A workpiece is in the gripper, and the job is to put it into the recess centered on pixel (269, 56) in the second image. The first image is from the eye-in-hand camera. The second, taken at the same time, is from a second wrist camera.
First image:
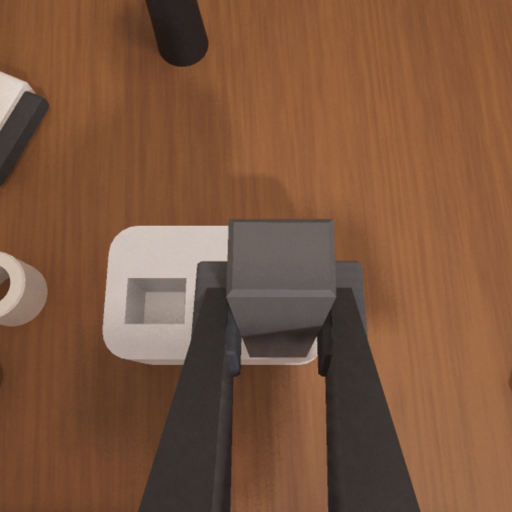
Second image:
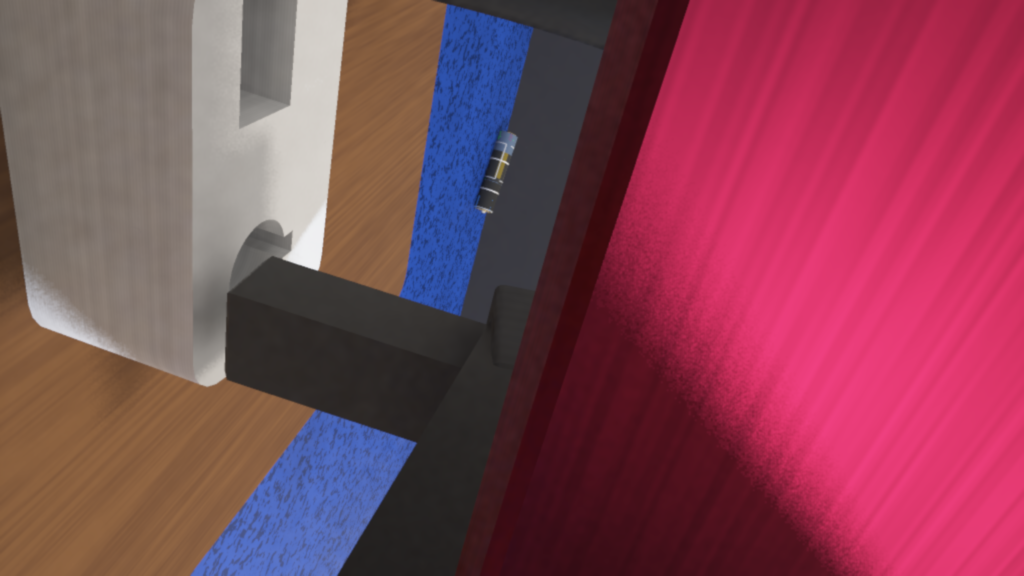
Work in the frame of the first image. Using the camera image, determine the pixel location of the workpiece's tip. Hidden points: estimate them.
x=278, y=336
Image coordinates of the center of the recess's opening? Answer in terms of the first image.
x=155, y=300
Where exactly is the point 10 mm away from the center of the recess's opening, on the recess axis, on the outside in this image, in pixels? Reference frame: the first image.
x=147, y=294
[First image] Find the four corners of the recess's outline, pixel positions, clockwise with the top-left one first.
x=127, y=278, x=186, y=278, x=184, y=324, x=124, y=324
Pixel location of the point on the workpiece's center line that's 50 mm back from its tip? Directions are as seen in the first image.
x=279, y=295
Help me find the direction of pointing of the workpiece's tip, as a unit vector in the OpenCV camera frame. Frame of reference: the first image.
[-0.01, 0.29, 0.96]
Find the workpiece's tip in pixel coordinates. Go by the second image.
x=244, y=315
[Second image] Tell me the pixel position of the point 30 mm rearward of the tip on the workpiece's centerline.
x=440, y=379
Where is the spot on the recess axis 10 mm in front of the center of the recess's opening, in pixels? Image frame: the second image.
x=338, y=78
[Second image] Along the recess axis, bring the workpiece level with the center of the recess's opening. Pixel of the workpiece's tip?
x=218, y=306
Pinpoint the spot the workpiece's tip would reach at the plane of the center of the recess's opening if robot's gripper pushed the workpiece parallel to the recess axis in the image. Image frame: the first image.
x=278, y=337
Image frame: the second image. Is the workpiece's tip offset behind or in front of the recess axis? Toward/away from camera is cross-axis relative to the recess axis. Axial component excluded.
Behind
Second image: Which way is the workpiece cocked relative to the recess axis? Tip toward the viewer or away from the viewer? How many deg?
Toward, 2.5°
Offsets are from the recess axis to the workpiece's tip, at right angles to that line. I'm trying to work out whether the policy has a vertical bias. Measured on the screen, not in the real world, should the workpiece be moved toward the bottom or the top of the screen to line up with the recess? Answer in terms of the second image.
Top
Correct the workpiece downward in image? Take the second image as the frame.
No
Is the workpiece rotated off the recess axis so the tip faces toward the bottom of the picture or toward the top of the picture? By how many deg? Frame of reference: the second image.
Down, 1.0°
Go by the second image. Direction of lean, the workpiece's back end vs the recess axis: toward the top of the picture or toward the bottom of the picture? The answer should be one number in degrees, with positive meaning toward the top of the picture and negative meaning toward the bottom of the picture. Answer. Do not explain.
+1.0
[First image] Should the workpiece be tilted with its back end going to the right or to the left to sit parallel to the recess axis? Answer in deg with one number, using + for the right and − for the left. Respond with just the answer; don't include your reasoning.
-0.4
